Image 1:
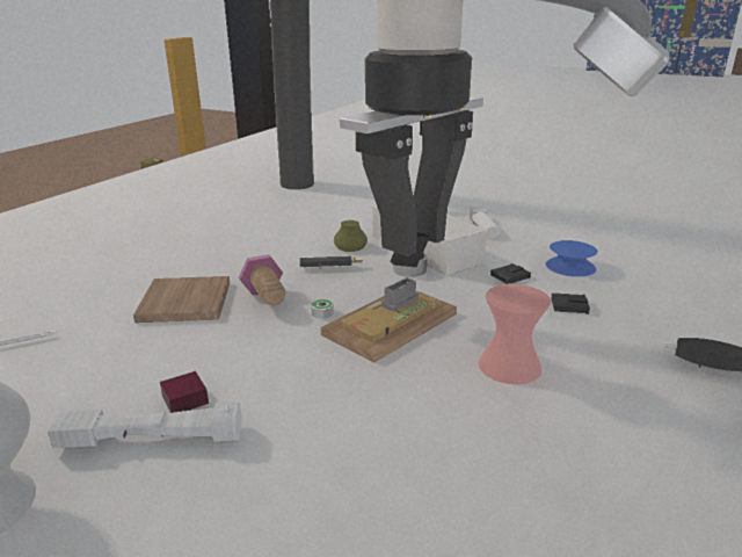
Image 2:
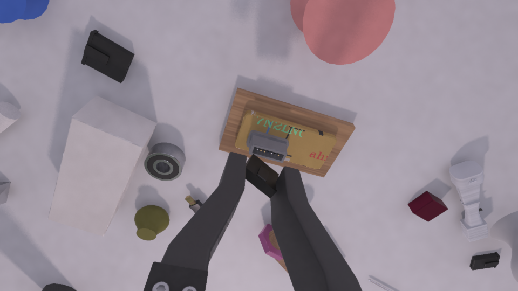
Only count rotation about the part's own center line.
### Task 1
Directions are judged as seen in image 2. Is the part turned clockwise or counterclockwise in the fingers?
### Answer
clockwise
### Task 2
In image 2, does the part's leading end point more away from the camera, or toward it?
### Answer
away
